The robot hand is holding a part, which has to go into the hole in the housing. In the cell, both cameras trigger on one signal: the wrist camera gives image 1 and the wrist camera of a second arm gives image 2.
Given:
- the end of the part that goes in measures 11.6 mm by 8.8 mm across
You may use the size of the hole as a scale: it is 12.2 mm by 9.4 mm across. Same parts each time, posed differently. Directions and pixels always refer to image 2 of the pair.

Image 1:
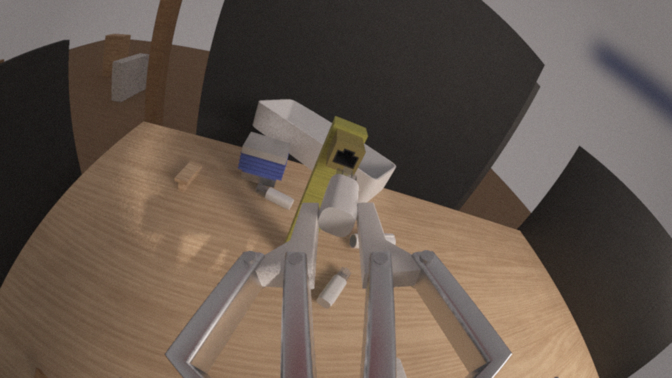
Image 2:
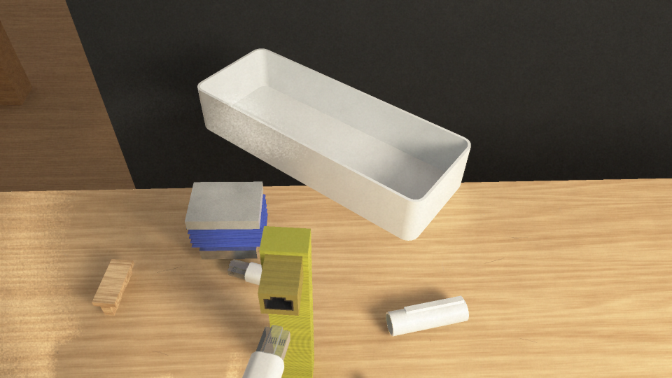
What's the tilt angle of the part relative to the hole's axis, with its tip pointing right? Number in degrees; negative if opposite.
10

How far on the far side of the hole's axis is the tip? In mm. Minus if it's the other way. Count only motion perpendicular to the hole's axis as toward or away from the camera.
4.0

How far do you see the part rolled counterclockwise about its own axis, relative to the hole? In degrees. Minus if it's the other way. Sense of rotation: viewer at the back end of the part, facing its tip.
1

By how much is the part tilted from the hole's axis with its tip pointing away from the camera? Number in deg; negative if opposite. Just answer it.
6

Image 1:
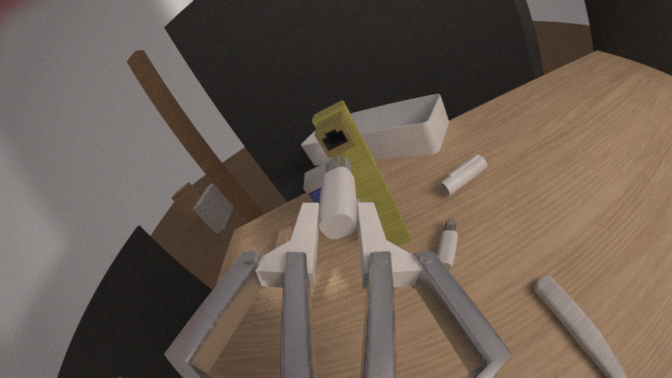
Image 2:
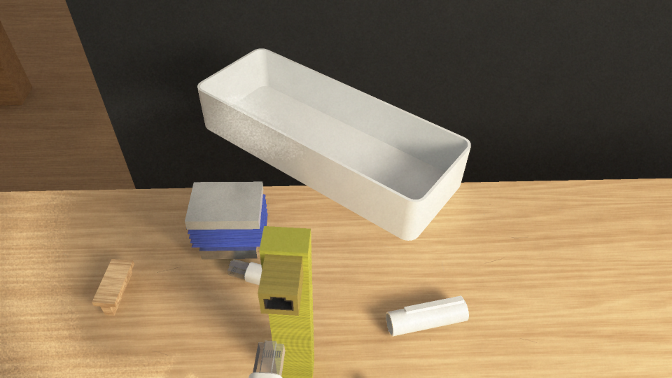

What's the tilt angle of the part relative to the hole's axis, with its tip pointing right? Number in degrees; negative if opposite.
1

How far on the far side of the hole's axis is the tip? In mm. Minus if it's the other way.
6.9

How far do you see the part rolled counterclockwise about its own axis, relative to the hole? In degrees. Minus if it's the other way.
2

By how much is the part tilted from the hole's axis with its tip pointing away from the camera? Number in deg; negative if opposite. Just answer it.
-1
